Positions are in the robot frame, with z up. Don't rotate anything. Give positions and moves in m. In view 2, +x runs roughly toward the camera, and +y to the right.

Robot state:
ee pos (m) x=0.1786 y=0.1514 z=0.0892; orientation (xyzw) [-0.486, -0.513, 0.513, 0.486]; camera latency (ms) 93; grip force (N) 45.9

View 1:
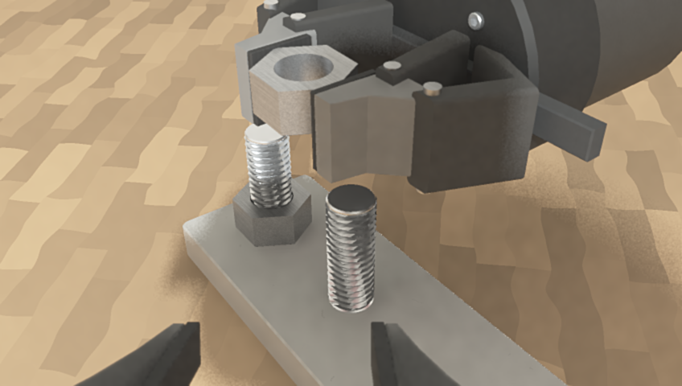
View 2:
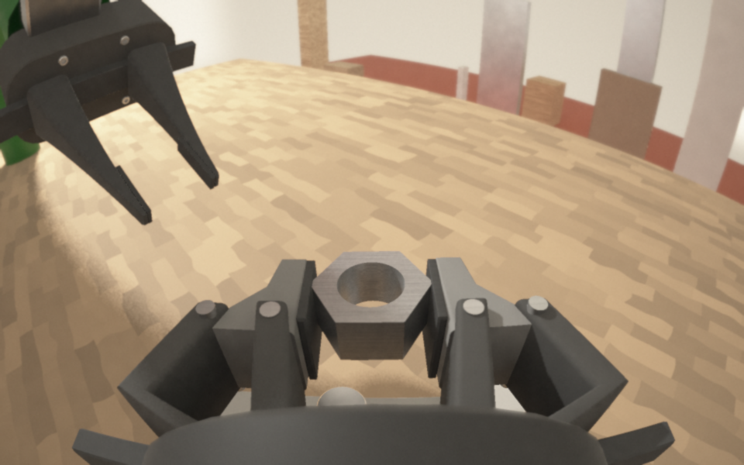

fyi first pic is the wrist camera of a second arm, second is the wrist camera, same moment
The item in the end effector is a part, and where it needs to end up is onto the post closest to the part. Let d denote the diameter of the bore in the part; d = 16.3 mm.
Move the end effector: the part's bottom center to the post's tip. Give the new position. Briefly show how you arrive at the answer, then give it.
Now at x=0.1786 y=0.1514 z=0.0892
Move by x=0.0093 y=-0.0091 z=-0.0290
x: 0.1786 + 0.0093 = 0.1879
y: 0.1514 - 0.0091 = 0.1423
z: 0.0892 - 0.0290 = 0.0602
=> x=0.1879 y=0.1423 z=0.0602
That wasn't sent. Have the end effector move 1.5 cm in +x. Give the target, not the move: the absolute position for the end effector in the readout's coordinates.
x=0.1936 y=0.1514 z=0.0892
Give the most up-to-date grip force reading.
45.9 N
